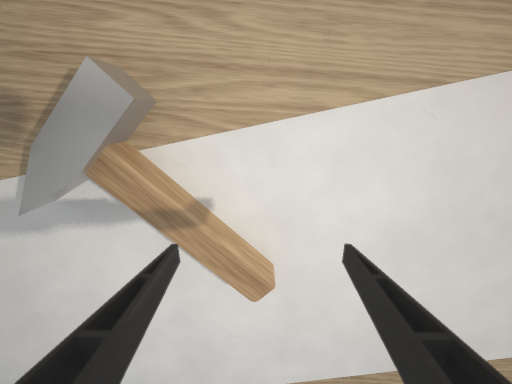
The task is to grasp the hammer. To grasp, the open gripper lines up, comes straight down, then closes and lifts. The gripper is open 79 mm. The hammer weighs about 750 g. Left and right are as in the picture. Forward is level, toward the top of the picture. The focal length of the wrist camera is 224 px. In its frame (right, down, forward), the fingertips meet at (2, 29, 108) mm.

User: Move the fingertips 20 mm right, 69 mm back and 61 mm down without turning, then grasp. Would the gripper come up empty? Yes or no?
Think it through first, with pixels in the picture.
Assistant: Open fingertips: (236, 280) and (331, 280)
Their height above the table: 16 mm
Way in: a finger hits the hammer at (235, 289).
Answer: Yes
